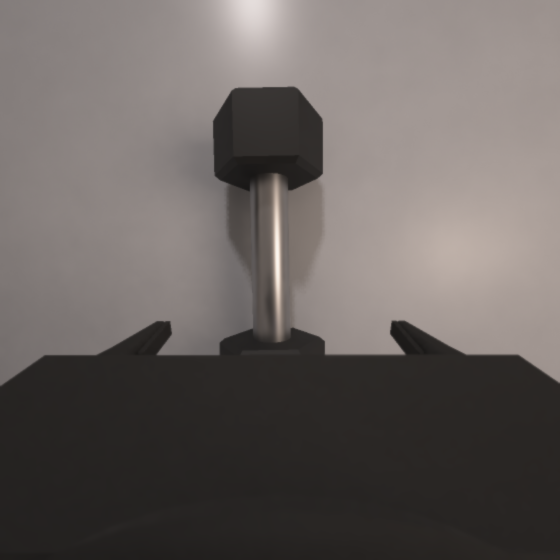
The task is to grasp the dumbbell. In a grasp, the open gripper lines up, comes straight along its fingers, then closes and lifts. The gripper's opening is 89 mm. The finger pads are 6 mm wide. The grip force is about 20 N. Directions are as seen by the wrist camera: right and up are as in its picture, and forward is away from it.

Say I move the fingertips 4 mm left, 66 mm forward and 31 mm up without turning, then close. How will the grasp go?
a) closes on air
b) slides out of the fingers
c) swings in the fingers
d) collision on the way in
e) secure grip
e
